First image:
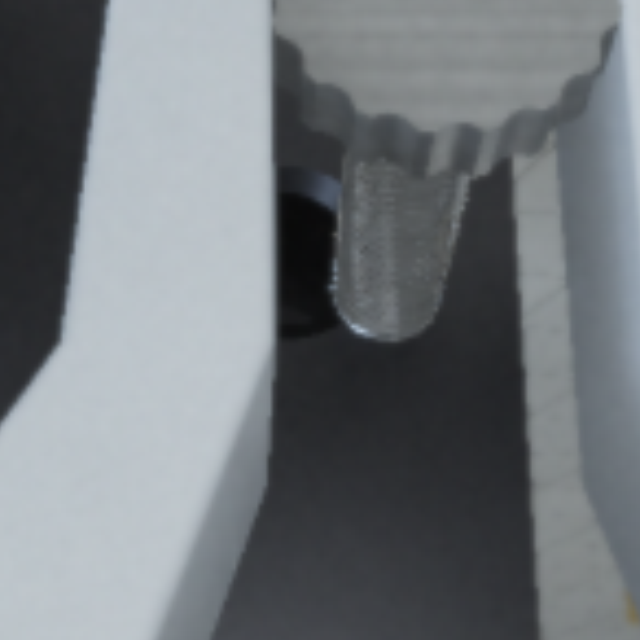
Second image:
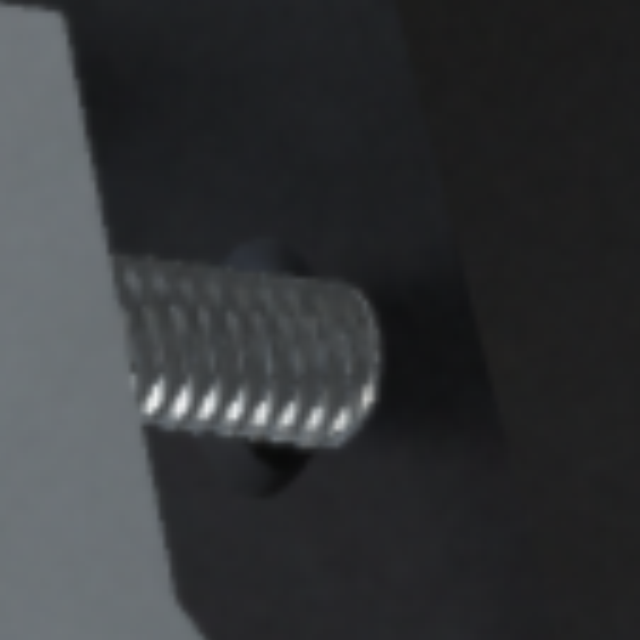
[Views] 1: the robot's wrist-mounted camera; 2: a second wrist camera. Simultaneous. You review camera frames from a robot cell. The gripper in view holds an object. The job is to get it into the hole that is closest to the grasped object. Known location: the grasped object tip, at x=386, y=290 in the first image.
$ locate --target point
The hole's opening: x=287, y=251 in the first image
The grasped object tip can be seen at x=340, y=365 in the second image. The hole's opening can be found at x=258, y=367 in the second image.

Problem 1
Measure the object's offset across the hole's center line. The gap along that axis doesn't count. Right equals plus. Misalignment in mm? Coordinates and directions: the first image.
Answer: 5.6 mm
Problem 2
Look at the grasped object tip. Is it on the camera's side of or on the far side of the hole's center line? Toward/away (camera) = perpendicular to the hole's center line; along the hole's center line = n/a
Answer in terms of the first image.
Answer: camera's side
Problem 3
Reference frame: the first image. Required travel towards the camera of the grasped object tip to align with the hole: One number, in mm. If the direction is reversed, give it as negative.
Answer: -1.2
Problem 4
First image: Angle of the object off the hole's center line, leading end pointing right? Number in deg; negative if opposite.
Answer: +1
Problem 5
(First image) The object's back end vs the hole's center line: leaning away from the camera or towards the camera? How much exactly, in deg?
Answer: 3° away
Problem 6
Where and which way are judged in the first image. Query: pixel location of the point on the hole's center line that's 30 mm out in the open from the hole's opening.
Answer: x=315, y=17
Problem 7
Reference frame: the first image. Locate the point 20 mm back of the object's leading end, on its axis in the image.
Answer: x=414, y=129
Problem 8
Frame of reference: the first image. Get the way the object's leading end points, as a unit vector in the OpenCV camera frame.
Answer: [0.00, 0.49, 0.87]
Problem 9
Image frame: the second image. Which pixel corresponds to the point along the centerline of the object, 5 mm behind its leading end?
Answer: x=211, y=349
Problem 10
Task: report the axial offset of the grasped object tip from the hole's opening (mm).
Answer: 0.3
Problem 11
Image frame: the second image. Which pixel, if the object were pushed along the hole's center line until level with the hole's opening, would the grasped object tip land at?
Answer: x=347, y=365
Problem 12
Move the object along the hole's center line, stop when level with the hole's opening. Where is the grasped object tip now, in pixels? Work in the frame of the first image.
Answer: x=386, y=292
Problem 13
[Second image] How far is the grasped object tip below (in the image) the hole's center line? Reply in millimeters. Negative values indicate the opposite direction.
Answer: -0.3
